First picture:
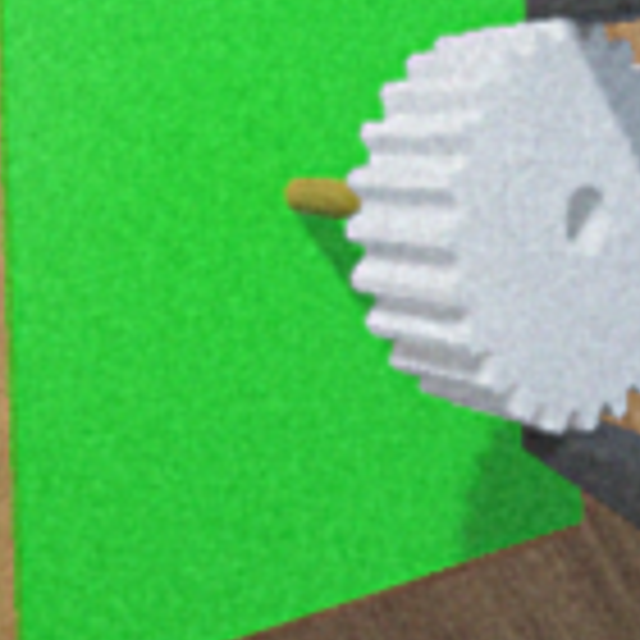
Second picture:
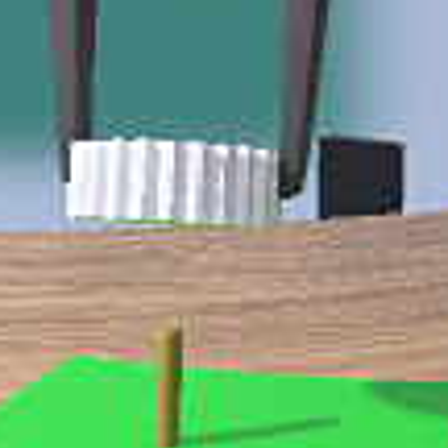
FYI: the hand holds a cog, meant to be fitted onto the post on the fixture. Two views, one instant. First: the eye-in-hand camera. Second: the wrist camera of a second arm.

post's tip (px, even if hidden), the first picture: (381, 204)
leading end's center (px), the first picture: (488, 213)
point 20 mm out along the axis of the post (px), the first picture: (456, 212)
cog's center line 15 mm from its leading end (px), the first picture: (582, 219)
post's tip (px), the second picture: (168, 328)
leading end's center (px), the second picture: (173, 223)
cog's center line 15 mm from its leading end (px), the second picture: (178, 156)
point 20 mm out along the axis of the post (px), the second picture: (169, 240)
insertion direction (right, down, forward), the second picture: [0.00, 1.00, -0.06]
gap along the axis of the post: 0.0235 m
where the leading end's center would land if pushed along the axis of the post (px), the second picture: (172, 325)
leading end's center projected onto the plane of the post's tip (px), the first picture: (396, 204)
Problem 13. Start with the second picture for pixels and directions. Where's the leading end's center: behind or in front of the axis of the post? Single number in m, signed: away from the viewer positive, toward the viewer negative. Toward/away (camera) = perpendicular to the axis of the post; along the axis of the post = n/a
0.0024
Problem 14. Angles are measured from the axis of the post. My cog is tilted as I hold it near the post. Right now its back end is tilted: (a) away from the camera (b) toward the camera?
a
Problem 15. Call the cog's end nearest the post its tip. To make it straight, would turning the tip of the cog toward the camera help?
No
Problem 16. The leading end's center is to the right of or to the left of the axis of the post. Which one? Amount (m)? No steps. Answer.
right, 0.0010 m
